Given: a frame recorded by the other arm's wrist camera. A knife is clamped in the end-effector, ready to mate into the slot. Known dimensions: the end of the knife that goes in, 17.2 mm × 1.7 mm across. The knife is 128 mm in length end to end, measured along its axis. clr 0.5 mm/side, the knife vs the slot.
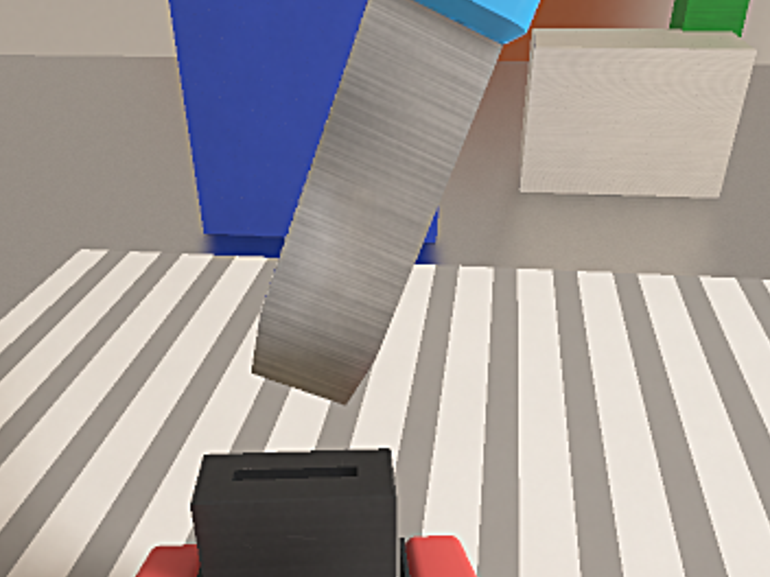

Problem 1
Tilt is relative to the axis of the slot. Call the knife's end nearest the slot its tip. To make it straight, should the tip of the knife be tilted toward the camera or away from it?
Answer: The tip should be tilted 10° away from the camera.
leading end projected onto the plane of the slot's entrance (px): (304, 457)
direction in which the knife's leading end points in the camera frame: [-0.37, 0.87, 0.33]
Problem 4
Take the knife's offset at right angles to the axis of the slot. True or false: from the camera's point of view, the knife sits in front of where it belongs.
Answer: False
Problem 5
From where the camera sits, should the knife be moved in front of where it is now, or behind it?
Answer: in front
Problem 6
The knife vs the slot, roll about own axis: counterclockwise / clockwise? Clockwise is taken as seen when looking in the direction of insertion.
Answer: counterclockwise
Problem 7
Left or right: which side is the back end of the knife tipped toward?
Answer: Right
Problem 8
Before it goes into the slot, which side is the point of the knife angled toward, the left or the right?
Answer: It's angled toward the left.
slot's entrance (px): (295, 473)
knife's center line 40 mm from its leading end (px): (406, 101)
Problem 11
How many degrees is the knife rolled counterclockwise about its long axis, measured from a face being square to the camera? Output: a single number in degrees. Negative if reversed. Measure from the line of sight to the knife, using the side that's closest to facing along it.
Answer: 8
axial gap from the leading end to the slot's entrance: 11.6 mm
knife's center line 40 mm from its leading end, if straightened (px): (276, 75)
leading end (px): (299, 389)
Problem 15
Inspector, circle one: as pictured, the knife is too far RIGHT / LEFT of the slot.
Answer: Right
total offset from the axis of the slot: 4.4 mm
